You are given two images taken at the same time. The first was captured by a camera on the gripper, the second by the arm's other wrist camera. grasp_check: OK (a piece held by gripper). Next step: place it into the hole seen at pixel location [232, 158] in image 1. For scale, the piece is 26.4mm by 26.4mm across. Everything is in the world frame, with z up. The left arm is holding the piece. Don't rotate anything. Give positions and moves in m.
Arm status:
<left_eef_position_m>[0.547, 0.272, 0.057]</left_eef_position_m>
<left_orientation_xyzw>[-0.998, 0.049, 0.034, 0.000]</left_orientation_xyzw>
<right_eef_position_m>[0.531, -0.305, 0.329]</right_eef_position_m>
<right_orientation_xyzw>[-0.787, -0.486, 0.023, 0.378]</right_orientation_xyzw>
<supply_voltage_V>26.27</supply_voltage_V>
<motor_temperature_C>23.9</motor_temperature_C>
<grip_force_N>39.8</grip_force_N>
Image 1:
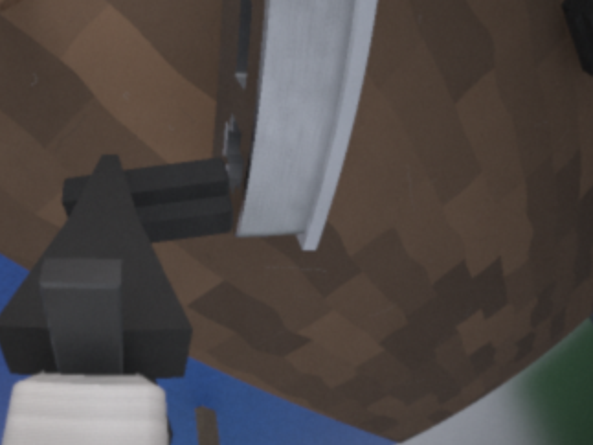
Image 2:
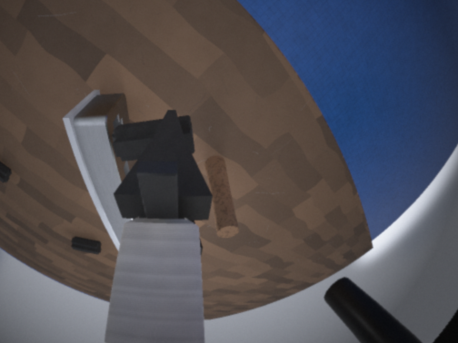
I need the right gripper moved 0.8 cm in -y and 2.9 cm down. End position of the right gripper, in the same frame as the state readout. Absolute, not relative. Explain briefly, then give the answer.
Now at [0.531, -0.305, 0.329]
Move by [0.000, -0.008, -0.029]
x: 0.531 + 0.000 = 0.531
y: -0.305 - 0.008 = -0.313
z: 0.329 - 0.029 = 0.300
=> [0.531, -0.313, 0.300]
